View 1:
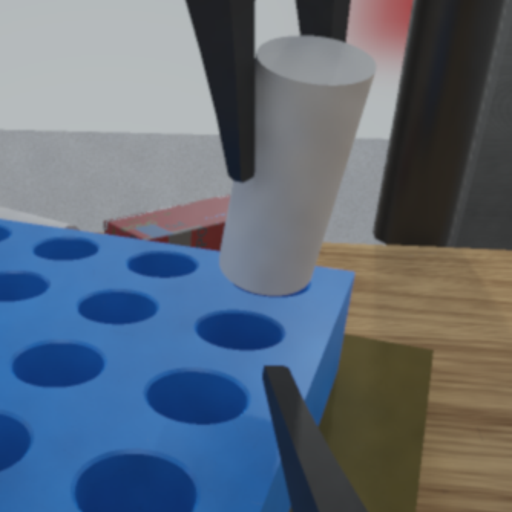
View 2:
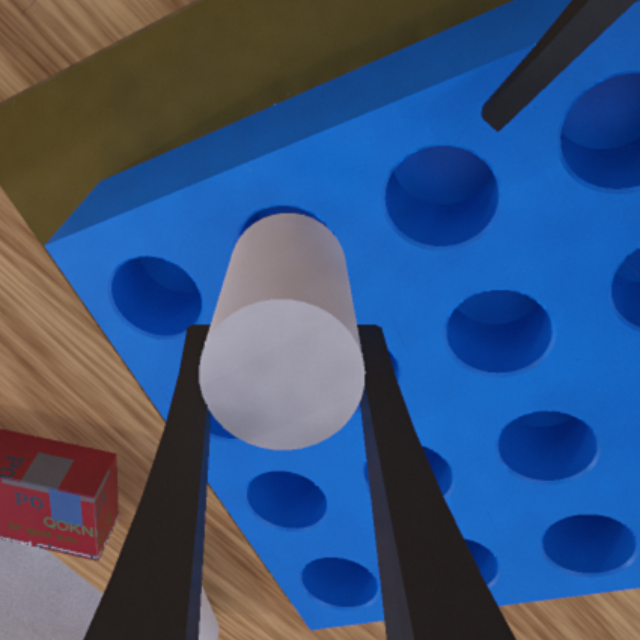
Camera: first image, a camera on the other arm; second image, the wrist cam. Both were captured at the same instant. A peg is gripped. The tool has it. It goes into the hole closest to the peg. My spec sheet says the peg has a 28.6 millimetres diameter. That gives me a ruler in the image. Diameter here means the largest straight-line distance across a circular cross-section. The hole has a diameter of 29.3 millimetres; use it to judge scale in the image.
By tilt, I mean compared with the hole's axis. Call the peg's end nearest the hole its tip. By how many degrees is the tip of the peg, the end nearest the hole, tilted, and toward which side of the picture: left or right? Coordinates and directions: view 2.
4° to the left

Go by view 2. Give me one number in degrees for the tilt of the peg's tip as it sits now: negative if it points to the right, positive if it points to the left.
+4°

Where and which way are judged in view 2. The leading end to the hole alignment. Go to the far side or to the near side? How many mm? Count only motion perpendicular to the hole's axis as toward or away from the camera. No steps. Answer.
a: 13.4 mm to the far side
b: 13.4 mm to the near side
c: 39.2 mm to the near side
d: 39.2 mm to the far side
a

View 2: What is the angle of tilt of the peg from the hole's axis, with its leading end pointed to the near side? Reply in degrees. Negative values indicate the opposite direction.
-16

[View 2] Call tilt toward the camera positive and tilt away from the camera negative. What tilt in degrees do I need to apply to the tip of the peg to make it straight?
+16°
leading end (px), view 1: (265, 265)
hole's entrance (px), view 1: (239, 329)
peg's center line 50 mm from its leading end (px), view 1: (302, 112)
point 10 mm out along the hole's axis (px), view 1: (241, 302)
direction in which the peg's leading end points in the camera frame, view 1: [-0.03, 0.70, 0.72]
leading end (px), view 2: (288, 269)
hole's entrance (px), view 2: (286, 253)
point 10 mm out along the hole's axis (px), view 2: (279, 271)
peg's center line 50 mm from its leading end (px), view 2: (283, 347)
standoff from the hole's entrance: 28.8 mm
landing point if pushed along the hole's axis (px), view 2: (306, 216)
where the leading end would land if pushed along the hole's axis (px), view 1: (256, 347)

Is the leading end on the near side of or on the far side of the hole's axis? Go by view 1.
near side

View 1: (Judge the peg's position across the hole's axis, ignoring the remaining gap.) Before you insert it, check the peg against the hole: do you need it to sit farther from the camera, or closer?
Farther
